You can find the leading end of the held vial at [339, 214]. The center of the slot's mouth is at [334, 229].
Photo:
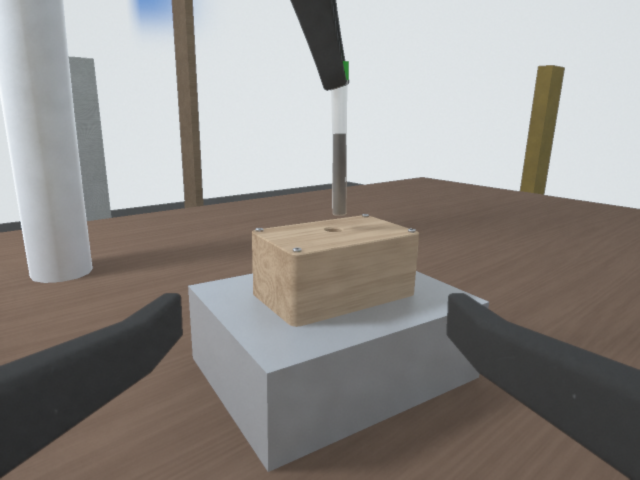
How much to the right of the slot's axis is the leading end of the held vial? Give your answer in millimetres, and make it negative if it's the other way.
3.5
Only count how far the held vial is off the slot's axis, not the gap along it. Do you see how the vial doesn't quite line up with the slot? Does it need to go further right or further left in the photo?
It needs to go further left.
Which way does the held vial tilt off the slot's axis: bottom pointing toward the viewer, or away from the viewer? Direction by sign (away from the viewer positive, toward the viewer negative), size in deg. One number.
3
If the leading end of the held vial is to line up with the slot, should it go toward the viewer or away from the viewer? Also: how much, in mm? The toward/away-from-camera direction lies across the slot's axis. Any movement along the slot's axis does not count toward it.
Unclear from this view: somewhere between 12.0 mm toward and 0.0 mm. I'd look again from closer, or from another side.
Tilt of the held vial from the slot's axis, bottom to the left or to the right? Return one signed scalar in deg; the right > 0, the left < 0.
2
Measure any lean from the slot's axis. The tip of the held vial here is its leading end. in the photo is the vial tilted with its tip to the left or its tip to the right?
right
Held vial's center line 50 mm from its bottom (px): [339, 143]
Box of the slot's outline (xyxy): [325, 227, 342, 231]
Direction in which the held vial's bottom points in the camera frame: [0.02, 0.95, 0.32]
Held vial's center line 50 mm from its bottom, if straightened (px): [341, 142]
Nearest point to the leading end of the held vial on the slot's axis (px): [334, 214]
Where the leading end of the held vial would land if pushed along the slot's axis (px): [338, 228]
